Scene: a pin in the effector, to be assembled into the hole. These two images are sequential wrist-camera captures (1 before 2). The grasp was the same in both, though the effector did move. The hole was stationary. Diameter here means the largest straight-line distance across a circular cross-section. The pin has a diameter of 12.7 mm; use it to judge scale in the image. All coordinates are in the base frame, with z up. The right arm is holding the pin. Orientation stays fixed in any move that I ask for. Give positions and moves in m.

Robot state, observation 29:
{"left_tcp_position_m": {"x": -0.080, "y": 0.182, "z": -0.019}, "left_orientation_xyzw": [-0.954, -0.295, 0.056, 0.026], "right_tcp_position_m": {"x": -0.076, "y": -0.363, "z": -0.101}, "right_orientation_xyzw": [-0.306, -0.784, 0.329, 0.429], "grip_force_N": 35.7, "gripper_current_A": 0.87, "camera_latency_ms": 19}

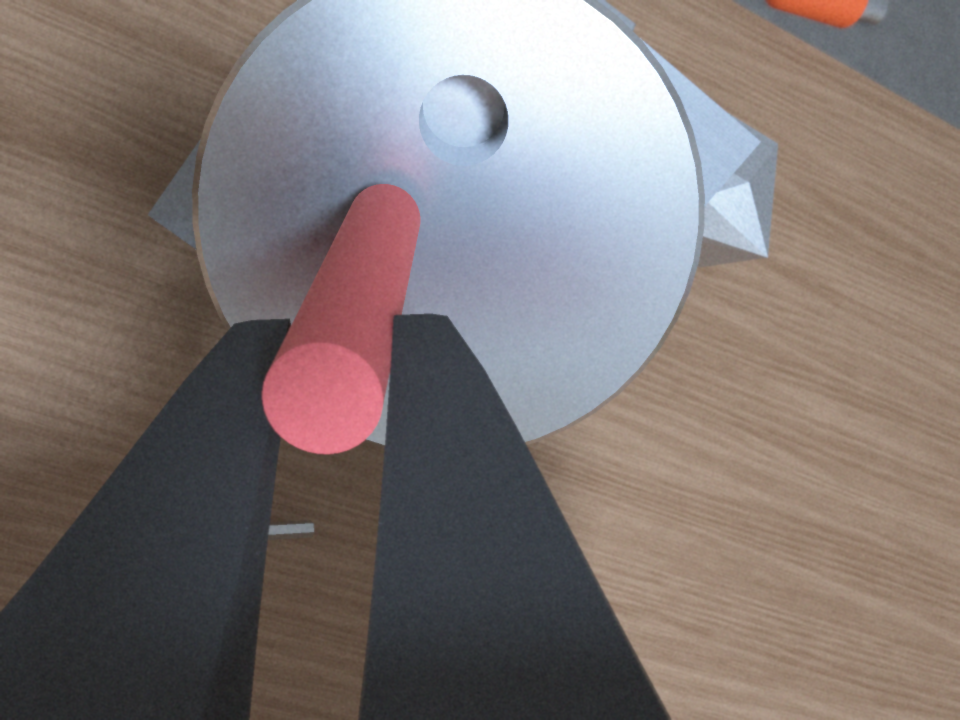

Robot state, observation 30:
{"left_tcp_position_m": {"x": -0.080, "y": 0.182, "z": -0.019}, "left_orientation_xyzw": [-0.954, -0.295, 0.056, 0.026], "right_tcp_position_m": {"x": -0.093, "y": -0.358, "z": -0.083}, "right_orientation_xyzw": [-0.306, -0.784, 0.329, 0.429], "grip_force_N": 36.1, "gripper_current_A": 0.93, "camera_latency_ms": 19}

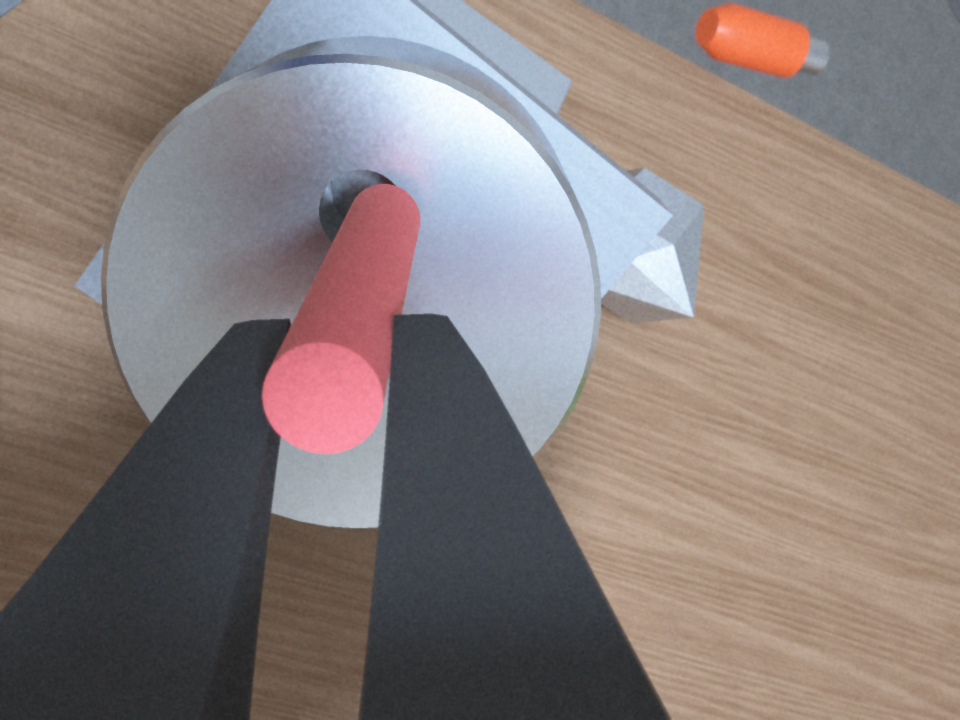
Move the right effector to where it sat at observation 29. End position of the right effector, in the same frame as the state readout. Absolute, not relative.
{"x": -0.076, "y": -0.363, "z": -0.101}
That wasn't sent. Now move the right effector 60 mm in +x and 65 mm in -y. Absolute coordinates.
{"x": -0.033, "y": -0.423, "z": -0.083}
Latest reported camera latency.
19 ms
